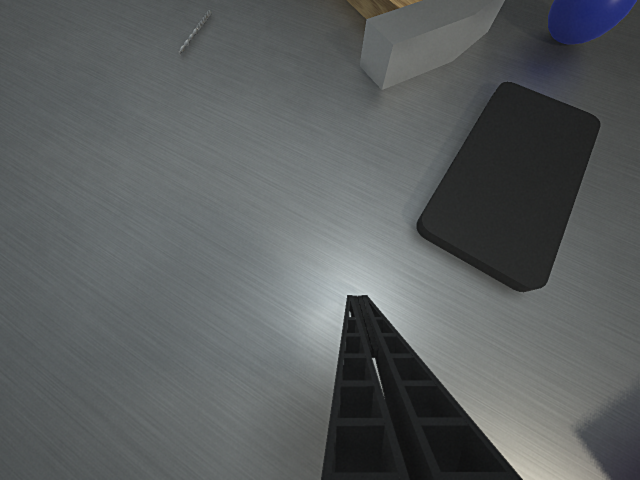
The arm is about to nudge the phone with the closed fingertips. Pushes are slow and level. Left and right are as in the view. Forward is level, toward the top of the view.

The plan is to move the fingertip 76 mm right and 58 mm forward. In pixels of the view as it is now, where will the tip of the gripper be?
(483, 196)

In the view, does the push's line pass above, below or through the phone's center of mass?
Through it

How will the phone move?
It slides along with almost no turn.

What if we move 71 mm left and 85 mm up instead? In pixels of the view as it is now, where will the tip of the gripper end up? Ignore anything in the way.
(23, 219)
